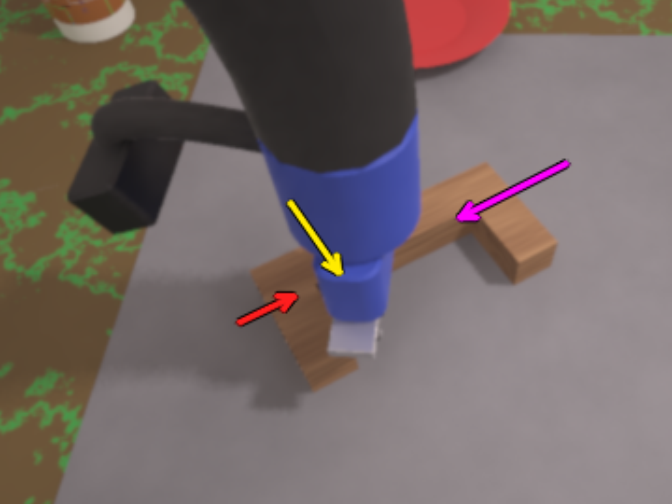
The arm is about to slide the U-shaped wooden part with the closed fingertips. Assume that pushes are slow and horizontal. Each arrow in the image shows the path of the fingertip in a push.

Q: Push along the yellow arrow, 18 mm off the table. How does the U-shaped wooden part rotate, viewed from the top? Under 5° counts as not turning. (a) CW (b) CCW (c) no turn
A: b
